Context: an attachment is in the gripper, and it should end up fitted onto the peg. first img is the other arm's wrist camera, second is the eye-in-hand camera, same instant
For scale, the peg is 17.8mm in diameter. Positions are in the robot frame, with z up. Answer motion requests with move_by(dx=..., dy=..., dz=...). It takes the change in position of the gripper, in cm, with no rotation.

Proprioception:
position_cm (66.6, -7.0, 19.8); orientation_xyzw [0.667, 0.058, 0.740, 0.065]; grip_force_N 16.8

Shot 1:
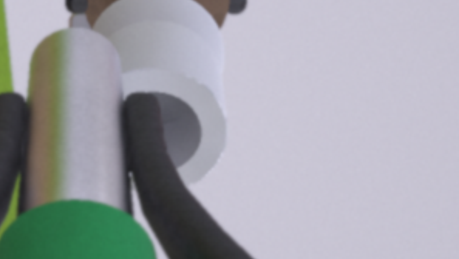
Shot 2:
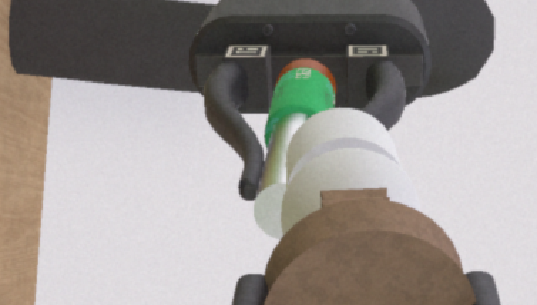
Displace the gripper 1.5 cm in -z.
move_by(dx=0.0, dy=0.0, dz=-1.5)
